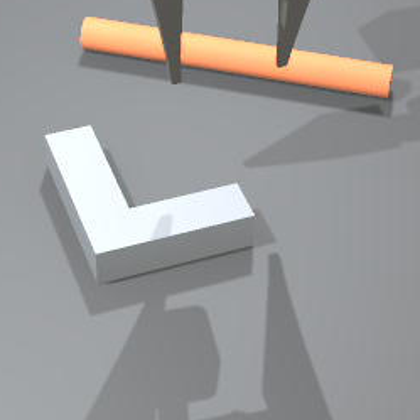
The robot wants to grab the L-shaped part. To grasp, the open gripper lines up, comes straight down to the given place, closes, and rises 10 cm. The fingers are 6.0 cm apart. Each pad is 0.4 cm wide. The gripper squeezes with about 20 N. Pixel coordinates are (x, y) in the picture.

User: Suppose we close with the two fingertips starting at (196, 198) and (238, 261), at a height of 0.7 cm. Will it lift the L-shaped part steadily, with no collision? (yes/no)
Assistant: yes
